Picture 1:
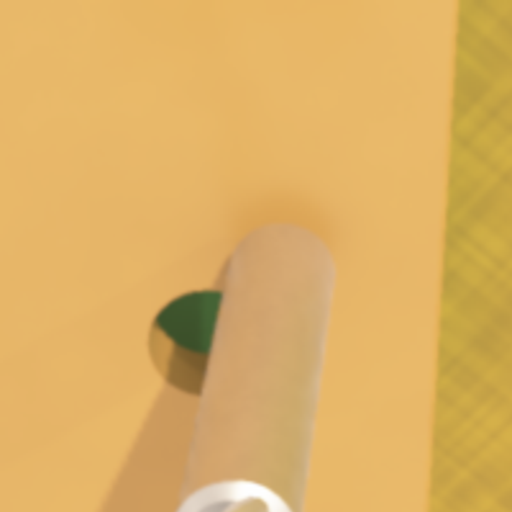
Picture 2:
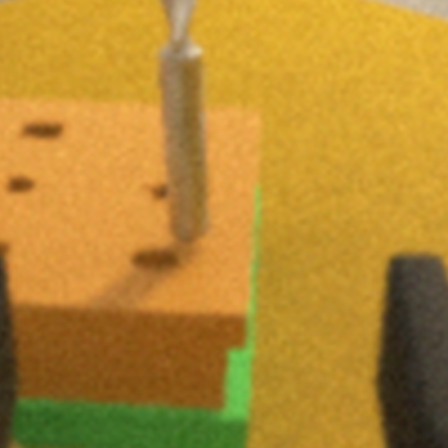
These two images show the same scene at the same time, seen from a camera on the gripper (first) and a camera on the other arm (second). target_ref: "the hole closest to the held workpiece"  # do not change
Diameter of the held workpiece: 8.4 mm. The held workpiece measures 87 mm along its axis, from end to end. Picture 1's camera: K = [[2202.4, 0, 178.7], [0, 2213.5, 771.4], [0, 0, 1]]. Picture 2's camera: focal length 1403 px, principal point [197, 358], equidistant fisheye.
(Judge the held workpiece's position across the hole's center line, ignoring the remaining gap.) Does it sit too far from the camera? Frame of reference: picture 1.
No.
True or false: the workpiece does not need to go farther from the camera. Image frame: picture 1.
False
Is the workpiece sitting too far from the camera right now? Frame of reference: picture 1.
No
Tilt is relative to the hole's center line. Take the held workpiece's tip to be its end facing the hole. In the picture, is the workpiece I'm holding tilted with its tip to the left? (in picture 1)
No
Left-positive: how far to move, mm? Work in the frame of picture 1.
5.9 mm
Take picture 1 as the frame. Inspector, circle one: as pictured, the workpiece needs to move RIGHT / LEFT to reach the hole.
Left
